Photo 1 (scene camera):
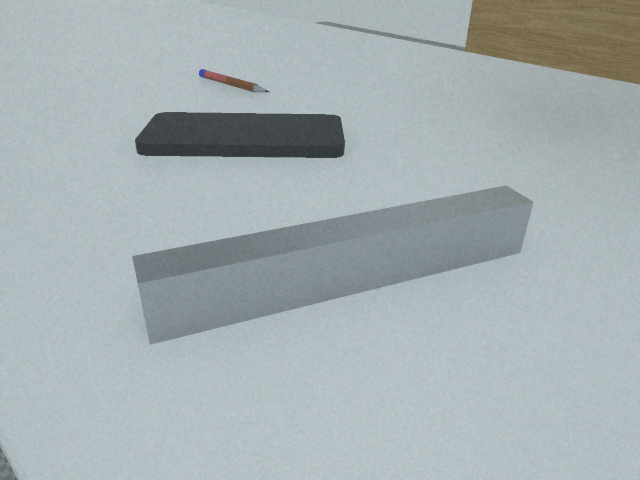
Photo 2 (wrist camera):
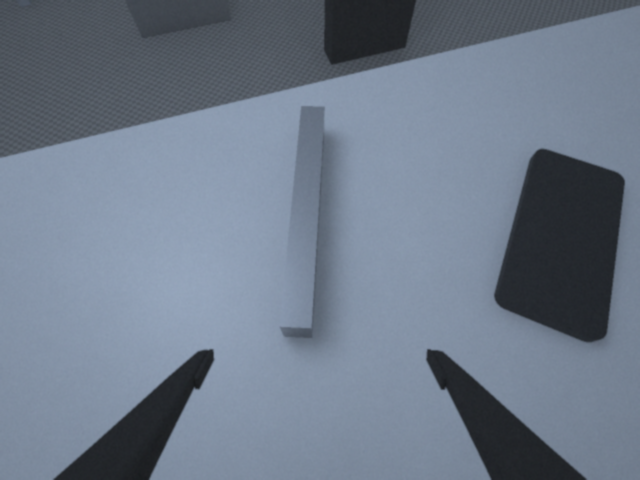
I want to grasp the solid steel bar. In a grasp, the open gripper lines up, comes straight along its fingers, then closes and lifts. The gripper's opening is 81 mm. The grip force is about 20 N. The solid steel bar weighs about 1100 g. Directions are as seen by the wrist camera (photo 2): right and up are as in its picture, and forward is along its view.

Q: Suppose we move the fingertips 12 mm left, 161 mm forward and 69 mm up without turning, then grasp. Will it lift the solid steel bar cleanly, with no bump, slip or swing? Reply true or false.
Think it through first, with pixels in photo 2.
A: Open fingertips: [255, 208] and [354, 208]
Their height above the table: 18 mm
Way in: clear.
The fingers overlap it by 20 mm from their tips.
Width at the pads: 21 mm
Once gripped, the pads press on it head-on.
Weight: about 1100 g
Center of mass: [306, 210]
The pads can hold that.
Answer: true

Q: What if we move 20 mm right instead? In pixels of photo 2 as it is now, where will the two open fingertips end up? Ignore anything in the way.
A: [266, 354] and [478, 354]

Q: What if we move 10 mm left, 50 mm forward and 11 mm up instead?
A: [221, 303] and [378, 303]
